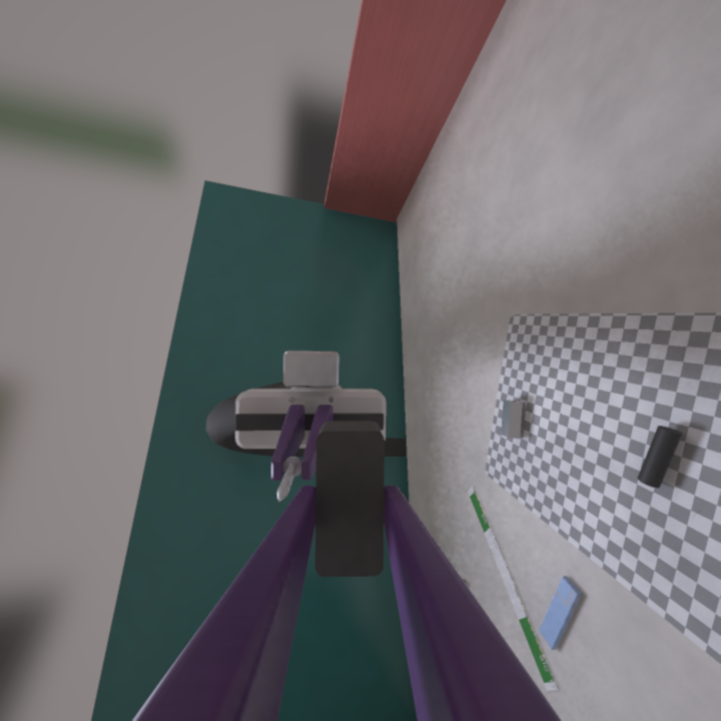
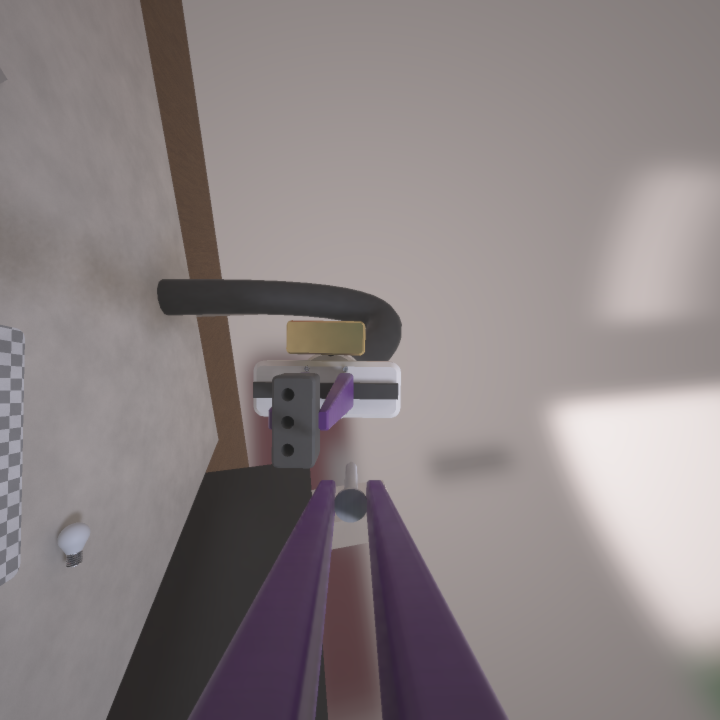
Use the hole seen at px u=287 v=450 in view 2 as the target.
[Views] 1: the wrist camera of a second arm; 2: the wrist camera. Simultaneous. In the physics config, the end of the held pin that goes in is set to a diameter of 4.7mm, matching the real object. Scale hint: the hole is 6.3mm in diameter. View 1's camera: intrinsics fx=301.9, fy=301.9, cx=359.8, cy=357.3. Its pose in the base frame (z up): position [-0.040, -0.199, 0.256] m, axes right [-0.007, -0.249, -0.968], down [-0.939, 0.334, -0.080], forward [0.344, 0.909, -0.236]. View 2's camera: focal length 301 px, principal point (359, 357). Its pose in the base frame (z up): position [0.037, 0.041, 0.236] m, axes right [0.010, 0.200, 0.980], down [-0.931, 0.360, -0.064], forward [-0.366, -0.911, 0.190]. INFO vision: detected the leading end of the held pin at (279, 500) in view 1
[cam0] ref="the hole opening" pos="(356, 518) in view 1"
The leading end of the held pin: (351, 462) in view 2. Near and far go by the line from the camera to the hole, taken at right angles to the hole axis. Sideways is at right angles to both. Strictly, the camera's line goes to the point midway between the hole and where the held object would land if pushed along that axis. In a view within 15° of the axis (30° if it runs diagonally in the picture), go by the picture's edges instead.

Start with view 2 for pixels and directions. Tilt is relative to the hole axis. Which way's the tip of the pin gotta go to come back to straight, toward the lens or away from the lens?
Toward
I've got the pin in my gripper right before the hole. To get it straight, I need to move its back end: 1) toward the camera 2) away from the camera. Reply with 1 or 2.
2
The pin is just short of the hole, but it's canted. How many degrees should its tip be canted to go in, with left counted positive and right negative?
-2°
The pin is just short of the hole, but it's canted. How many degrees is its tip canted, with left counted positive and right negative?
+2°
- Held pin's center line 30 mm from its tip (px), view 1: (291, 471)
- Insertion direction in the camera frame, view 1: [0.03, -0.01, -1.00]
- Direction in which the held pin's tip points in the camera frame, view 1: [0.07, 0.02, -1.00]
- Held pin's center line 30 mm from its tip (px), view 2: (350, 494)
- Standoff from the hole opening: 13.9 mm
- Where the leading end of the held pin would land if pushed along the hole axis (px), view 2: (352, 451)
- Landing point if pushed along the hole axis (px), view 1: (270, 518)
